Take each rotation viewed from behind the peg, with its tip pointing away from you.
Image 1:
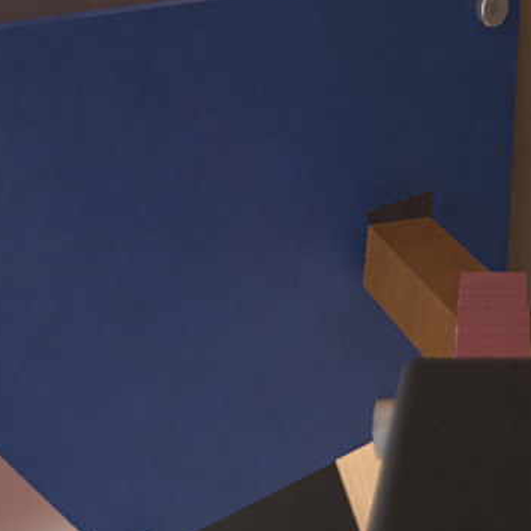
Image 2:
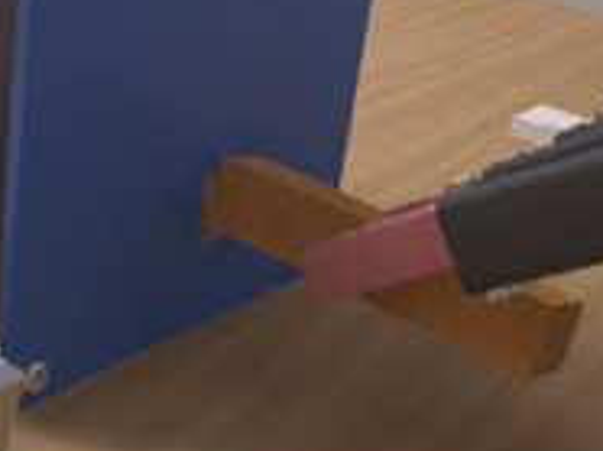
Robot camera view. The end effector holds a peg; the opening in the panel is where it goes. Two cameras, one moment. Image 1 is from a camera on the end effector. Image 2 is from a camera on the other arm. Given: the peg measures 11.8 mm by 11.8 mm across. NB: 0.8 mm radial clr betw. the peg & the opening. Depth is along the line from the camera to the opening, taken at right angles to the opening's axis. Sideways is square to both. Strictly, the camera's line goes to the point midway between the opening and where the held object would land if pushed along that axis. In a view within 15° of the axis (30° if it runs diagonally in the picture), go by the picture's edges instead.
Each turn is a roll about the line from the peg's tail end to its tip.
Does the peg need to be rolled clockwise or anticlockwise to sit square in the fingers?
Anticlockwise
